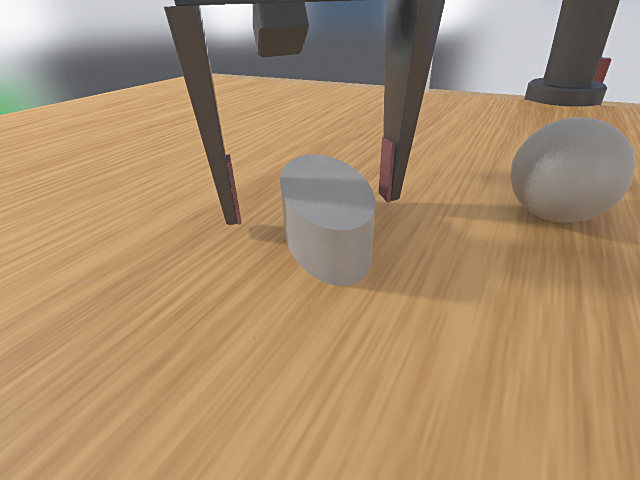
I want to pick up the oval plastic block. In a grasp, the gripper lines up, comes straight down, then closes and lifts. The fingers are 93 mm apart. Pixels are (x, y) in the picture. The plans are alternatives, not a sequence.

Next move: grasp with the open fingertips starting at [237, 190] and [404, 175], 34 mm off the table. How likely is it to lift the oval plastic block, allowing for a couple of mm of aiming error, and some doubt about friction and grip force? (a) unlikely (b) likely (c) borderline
a

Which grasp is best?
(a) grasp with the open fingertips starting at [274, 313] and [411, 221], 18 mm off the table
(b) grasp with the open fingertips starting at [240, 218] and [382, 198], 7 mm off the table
(b)

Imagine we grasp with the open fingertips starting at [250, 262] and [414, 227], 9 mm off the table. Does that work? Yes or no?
Yes
